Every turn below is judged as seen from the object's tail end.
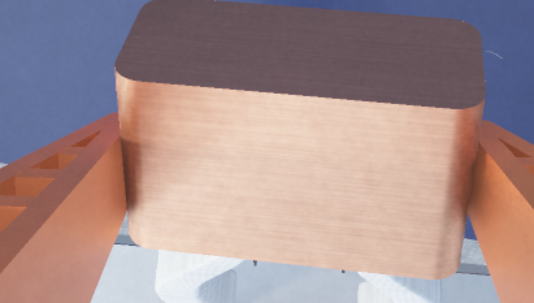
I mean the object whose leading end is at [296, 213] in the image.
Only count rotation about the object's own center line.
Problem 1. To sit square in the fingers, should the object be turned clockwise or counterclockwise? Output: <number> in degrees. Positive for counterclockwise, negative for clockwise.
6
